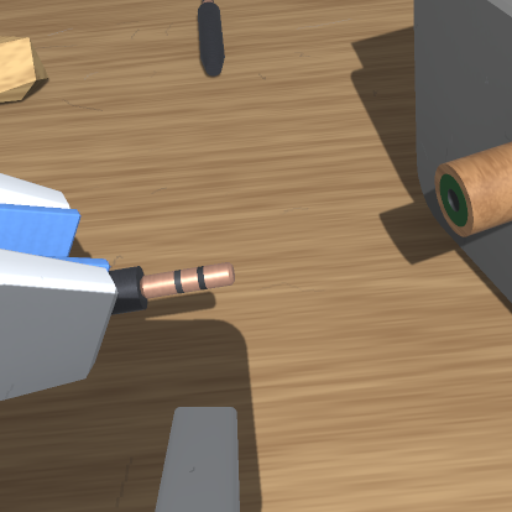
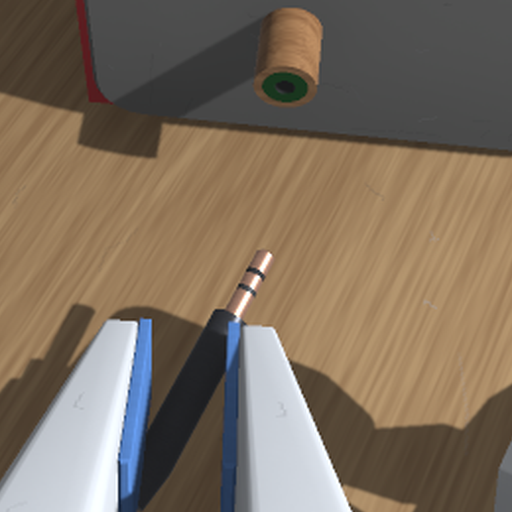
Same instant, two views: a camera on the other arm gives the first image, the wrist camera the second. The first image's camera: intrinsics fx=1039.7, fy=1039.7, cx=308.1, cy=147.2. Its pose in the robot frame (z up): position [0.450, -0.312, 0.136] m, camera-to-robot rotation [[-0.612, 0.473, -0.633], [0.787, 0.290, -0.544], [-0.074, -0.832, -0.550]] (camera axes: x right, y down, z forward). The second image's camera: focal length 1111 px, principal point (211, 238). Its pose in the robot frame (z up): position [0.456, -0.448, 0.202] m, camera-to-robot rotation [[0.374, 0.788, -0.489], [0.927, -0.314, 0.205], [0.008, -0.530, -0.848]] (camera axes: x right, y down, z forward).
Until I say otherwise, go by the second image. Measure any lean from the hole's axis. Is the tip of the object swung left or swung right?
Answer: It's swung right.
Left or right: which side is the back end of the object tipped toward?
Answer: Left
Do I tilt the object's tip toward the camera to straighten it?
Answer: No.
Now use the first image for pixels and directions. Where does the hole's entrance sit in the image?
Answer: (453, 200)
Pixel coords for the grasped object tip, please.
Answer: (233, 273)
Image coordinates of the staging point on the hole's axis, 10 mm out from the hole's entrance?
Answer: (398, 218)
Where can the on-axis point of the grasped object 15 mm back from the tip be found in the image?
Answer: (135, 288)
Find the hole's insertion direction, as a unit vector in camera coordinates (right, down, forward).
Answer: [0.92, -0.28, 0.29]
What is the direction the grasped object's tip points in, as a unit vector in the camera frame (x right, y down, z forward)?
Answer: [0.99, -0.16, -0.05]
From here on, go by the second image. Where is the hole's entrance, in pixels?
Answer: (285, 87)
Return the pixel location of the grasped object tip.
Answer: (266, 253)
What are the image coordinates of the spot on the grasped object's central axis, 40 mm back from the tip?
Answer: (158, 453)
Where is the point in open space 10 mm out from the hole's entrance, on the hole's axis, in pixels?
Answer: (280, 128)
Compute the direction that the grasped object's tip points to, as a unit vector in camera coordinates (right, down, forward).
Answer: [0.46, -0.80, 0.40]
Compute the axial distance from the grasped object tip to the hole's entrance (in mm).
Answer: 37.7 mm
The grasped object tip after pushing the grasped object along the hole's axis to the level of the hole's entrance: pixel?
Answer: (284, 87)
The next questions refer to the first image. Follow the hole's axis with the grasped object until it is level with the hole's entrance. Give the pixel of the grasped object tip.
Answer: (453, 200)
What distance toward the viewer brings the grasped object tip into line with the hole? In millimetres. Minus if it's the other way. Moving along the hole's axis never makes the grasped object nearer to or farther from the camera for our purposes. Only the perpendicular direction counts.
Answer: 0.1
